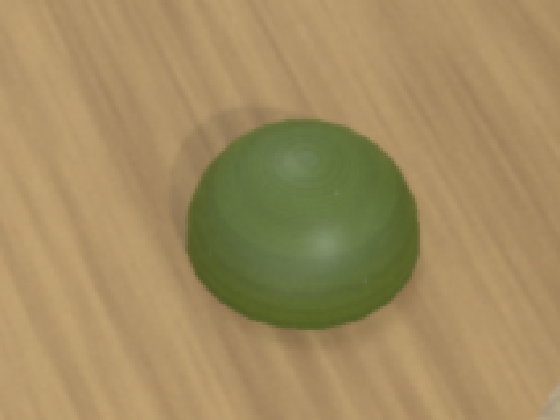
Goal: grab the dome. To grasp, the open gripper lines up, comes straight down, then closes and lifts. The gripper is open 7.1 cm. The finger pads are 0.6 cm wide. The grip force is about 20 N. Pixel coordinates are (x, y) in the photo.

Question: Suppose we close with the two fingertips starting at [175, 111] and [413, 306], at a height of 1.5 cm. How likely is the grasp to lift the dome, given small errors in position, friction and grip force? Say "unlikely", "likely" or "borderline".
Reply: borderline
